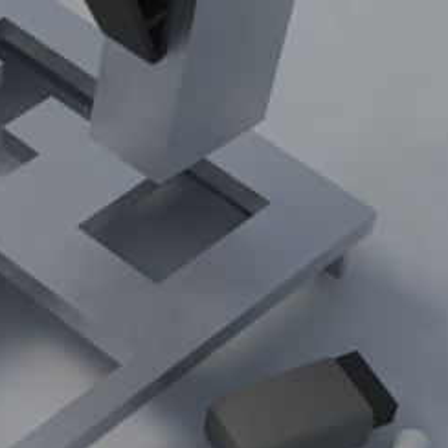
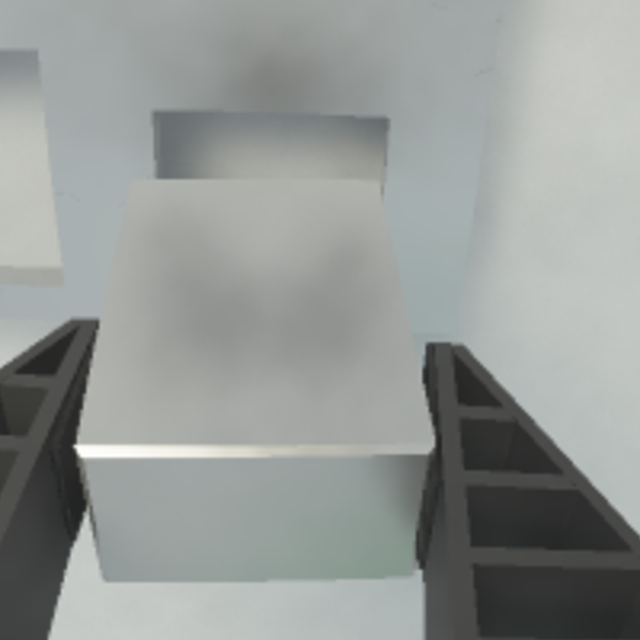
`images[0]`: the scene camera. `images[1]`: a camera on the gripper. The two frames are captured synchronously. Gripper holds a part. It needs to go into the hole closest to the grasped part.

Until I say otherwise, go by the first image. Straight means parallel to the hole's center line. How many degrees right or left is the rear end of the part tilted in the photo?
2° right.

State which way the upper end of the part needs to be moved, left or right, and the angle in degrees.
Left, 2 degrees

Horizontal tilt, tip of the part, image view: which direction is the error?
Left

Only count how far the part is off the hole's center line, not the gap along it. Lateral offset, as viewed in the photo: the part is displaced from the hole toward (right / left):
Left

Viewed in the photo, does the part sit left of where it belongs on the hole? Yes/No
Yes

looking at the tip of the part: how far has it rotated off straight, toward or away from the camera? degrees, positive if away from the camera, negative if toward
-3°

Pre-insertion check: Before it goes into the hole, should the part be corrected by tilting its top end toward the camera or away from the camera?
Its top end should be tilted 3° toward the camera.

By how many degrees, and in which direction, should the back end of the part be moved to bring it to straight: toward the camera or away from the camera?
3°, toward the camera
